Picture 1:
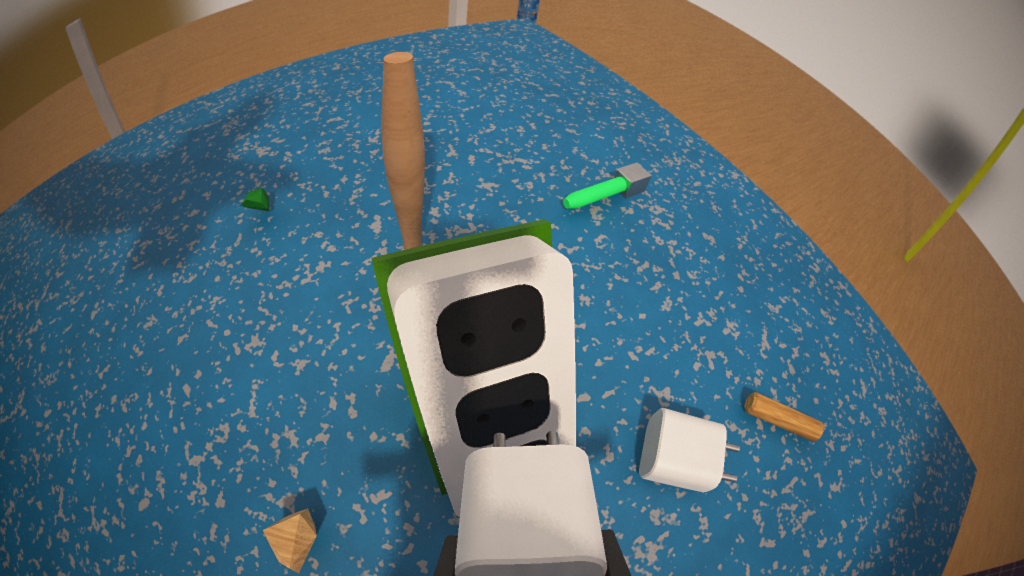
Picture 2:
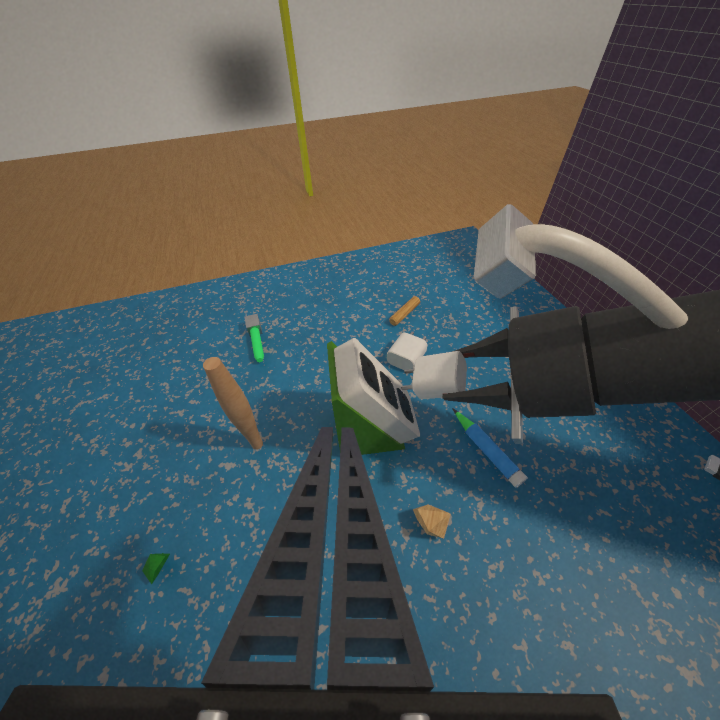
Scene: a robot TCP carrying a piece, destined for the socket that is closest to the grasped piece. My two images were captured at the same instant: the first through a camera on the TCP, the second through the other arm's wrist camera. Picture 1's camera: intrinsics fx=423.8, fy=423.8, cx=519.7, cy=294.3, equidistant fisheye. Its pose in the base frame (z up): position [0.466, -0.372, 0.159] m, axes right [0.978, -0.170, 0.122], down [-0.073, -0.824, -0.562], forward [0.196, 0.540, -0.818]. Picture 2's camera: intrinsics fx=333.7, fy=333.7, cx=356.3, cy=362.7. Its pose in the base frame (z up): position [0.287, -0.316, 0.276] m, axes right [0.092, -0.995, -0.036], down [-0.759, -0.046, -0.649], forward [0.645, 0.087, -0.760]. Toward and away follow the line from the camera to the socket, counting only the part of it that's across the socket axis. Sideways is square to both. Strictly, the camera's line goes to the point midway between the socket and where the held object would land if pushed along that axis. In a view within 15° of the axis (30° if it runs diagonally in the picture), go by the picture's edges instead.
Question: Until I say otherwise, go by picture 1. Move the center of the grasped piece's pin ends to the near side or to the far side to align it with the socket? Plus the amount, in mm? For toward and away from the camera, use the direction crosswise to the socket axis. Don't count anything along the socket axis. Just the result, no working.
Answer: 3.2 mm to the far side
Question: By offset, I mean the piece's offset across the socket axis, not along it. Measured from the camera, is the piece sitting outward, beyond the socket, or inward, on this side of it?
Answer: Inward
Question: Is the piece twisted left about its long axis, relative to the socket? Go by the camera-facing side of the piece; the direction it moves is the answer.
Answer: no
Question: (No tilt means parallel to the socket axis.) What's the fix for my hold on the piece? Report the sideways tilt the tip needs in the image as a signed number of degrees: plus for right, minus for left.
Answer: -20°
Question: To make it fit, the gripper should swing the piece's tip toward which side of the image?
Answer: Left
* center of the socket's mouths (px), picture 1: (505, 412)
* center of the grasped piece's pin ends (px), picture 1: (525, 435)
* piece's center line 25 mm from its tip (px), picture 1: (527, 489)
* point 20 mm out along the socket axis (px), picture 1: (524, 444)
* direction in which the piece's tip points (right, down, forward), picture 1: [-0.02, -0.44, 0.90]
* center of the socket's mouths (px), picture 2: (389, 389)
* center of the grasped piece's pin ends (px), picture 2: (403, 379)
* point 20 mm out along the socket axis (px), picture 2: (406, 381)
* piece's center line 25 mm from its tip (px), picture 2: (426, 377)
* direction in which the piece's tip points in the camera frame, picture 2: [-0.81, 0.13, 0.57]
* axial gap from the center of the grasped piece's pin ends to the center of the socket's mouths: 18.9 mm
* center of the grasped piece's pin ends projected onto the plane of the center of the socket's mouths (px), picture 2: (387, 387)
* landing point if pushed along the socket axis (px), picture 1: (507, 404)
